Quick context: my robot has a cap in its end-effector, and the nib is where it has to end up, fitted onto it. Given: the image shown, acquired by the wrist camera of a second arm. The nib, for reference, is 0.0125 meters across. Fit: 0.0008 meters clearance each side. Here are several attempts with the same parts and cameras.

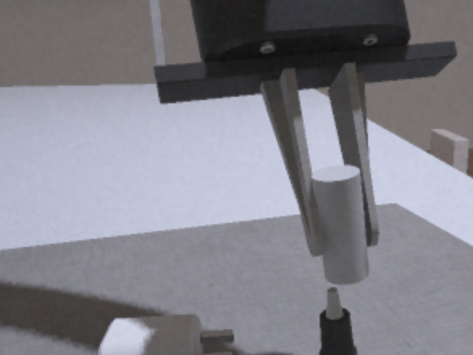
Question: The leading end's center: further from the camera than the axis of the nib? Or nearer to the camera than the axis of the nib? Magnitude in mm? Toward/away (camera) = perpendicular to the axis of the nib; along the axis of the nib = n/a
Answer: 0.5 mm further
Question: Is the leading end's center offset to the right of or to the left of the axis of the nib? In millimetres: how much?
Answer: 5.7 mm right
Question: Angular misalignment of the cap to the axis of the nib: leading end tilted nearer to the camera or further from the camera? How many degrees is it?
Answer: 1° further

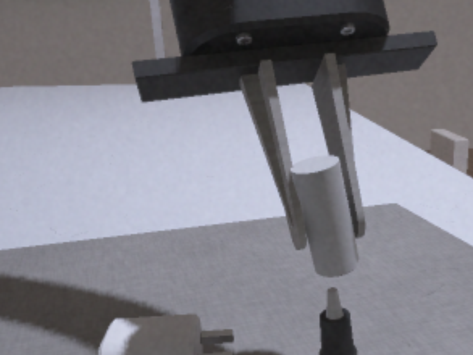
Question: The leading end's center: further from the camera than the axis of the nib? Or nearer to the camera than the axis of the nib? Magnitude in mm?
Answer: 0.6 mm nearer
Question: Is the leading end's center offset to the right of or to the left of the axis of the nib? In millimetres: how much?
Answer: 2.6 mm right
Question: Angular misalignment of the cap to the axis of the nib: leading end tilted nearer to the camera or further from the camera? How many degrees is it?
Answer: 1° further

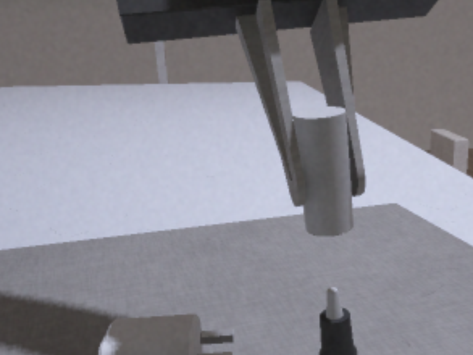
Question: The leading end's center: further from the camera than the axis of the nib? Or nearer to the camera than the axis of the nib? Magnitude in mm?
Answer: 5.8 mm nearer
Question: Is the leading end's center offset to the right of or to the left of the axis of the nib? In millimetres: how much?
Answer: 1.0 mm right
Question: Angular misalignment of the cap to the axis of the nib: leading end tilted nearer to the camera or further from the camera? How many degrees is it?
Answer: 0°

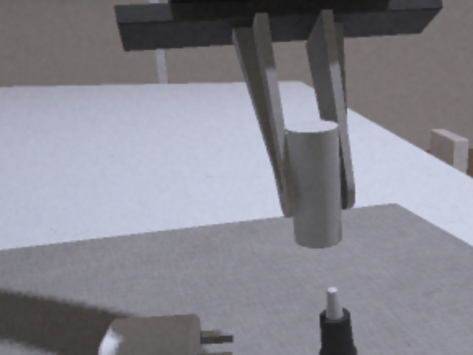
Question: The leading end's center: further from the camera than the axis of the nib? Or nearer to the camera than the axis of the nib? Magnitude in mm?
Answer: 5.2 mm nearer
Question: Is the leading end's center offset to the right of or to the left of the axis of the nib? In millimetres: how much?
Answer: 3.0 mm left
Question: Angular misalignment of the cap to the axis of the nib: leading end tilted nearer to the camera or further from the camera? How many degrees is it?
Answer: 0°

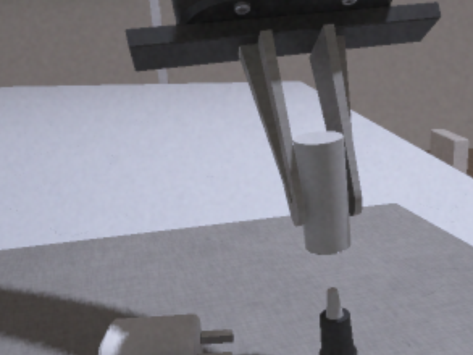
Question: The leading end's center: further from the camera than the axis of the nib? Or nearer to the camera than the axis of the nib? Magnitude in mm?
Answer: 0.0 mm
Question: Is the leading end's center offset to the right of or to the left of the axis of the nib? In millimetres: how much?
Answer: 0.0 mm
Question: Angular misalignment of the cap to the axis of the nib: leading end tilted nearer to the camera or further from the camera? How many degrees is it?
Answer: 0°

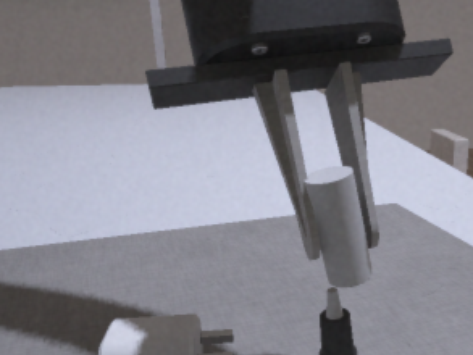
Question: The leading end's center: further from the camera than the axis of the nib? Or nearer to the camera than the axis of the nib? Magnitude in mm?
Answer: 2.8 mm nearer
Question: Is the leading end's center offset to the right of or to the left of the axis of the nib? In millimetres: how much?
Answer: 6.8 mm right
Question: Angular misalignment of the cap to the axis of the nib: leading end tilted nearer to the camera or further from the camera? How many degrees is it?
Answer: 0°

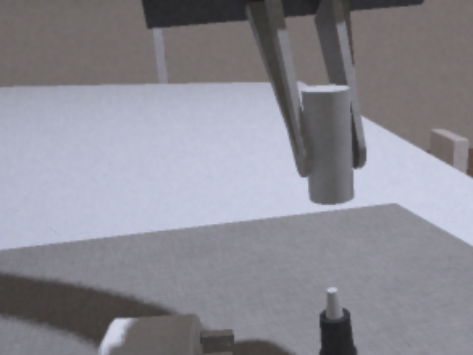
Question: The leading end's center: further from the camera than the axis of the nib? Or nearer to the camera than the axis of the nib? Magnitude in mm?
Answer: 12.8 mm further
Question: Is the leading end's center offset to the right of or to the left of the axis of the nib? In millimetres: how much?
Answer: 2.7 mm right
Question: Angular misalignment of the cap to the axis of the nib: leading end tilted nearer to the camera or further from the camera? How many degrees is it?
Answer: 2° nearer

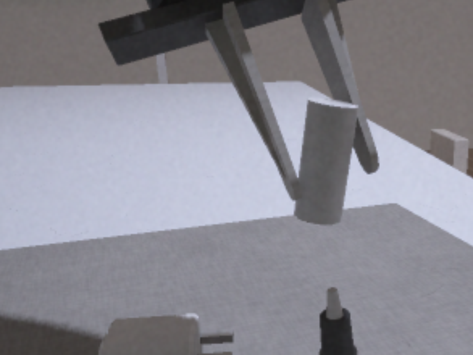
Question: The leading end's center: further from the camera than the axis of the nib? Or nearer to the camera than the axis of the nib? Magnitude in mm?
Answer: 1.5 mm nearer
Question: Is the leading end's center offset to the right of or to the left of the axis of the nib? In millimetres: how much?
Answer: 2.7 mm left
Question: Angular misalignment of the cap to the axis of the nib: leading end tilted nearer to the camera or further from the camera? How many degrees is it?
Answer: 4° nearer
